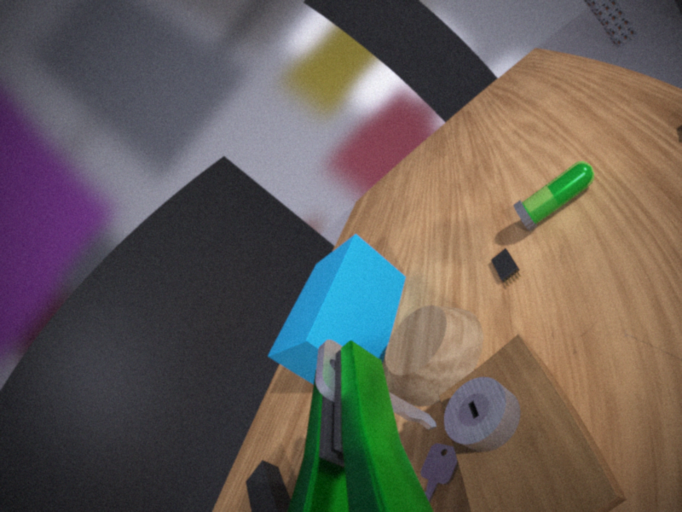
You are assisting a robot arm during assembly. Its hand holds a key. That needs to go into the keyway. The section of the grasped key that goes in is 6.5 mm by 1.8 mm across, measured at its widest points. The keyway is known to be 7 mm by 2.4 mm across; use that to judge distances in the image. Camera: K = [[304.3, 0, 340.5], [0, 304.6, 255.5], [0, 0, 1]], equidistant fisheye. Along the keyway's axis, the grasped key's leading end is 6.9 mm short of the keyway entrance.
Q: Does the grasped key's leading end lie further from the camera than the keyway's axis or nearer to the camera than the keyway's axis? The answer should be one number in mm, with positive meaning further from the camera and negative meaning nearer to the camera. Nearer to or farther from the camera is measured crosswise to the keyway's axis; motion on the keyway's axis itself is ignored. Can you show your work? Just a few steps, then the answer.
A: Tip at (433, 425), keyway at (473, 409)
Gap along the axis ≈ 6.9 mm
Pushed straight in, it lands at (445, 431)
Its miss has a component of 12.8 px further from the camera
Scale that way ≈ 2.11 px/mm
Offset = 12.8 / 2.11 = 6.1 mm
Final answer: +6.1
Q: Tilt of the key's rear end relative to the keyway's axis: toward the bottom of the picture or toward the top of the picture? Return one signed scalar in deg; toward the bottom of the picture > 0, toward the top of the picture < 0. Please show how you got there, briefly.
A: Tip at (433, 425)
30 mm back along its center line: (372, 392)
If it were straight, that would be at (372, 392)
The difference has a component of 0.0 px toward the top of the picture
At about 3.41 px/mm, that's 0.0 / 3.41 = 0.0 mm
Its rear end leans asin(0.0 / 30) = 0° that way
Final answer: 0
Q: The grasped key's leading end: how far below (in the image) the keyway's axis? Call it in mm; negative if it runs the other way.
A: +11.4
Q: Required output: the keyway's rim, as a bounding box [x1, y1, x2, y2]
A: [468, 400, 479, 419]
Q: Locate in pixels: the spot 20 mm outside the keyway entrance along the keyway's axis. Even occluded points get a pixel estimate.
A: (440, 388)
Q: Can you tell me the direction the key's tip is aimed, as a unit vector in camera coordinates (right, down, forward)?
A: [0.75, 0.61, 0.25]
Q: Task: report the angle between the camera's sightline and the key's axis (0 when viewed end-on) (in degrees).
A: 43
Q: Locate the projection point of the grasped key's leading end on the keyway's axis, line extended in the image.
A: (463, 403)
